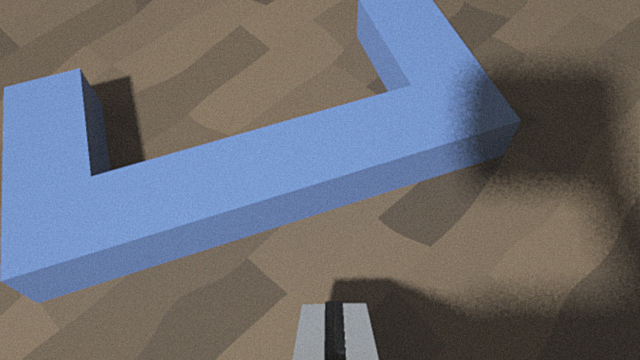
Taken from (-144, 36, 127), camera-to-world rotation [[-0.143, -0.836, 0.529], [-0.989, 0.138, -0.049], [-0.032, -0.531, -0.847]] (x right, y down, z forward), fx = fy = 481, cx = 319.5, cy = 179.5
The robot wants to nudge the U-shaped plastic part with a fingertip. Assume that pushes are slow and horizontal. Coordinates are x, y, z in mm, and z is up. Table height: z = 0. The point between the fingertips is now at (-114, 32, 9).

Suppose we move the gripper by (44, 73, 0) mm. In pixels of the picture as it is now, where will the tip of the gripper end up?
(55, 213)

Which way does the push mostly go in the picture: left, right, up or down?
left

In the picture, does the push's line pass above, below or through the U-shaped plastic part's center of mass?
Below it

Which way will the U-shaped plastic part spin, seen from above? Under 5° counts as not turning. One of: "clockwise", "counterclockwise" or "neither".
clockwise

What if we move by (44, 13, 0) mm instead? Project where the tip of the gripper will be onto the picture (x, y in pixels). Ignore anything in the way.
(266, 183)

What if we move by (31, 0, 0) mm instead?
(316, 217)
